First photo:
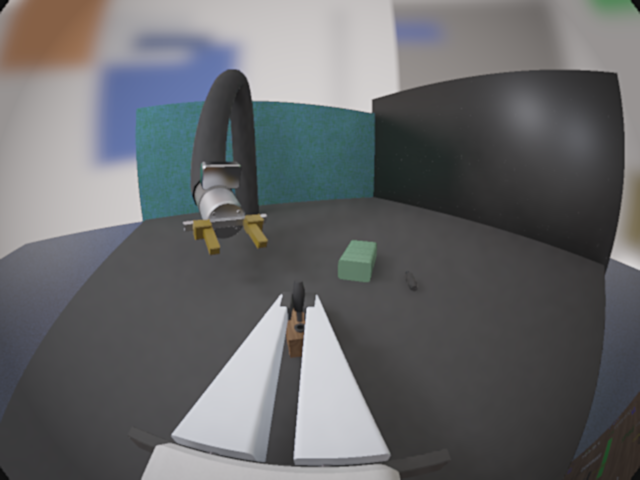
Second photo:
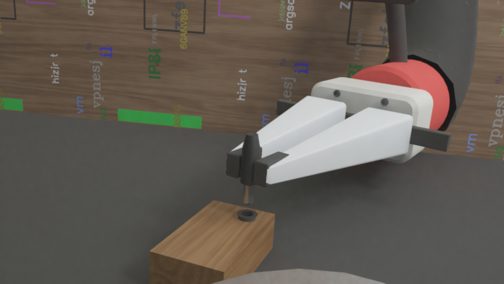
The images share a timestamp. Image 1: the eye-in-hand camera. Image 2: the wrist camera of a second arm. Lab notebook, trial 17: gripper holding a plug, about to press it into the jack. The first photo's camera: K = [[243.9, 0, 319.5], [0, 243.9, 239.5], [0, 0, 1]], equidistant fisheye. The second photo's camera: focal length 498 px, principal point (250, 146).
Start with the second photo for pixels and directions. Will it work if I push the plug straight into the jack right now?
Yes. It's lined up and straight, so slide it straight in.
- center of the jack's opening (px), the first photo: (300, 327)
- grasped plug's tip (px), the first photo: (300, 321)
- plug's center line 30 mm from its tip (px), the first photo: (298, 287)
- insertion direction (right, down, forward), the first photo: [0.00, 0.95, 0.30]
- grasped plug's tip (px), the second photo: (247, 203)
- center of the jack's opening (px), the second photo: (247, 213)
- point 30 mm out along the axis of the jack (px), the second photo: (250, 156)
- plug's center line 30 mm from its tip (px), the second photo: (251, 144)
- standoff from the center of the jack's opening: 5.8 mm
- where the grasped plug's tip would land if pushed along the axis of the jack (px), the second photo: (247, 213)
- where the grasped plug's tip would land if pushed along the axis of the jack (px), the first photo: (300, 327)
